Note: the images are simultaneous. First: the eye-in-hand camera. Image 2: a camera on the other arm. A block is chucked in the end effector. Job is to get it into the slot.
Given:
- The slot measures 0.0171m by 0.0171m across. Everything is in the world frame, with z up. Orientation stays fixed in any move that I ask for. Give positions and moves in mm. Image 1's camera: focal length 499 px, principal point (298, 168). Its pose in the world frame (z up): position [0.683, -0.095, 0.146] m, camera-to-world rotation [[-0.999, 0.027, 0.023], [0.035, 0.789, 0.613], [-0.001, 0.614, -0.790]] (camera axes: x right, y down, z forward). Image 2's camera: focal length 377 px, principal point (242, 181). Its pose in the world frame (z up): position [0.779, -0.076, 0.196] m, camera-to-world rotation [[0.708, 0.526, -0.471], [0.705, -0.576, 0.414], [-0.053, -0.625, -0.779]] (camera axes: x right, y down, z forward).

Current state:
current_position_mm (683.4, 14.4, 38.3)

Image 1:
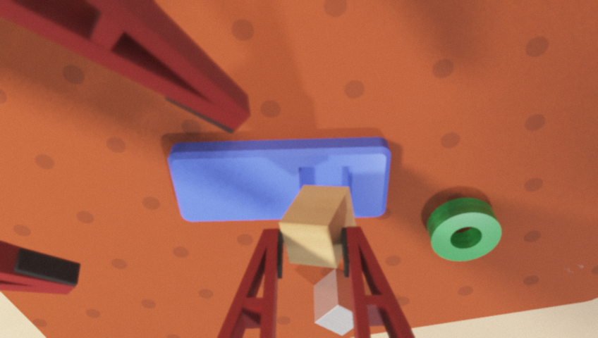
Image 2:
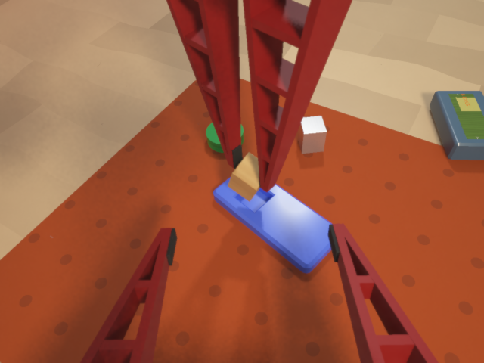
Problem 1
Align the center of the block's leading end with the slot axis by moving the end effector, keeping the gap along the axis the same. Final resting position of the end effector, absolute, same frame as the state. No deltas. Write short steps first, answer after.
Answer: Now at (683.4, 14.4, 38.3)
Move by (1.0, 5.0, 0.0)
x: 683.4 + 1.0 = 684.4
y: 14.4 + 5.0 = 19.4
z: 38.3 + 0.0 = 38.3
=> (684.4, 19.4, 38.3)
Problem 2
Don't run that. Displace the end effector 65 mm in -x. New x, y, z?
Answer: (618.4, 14.4, 38.3)
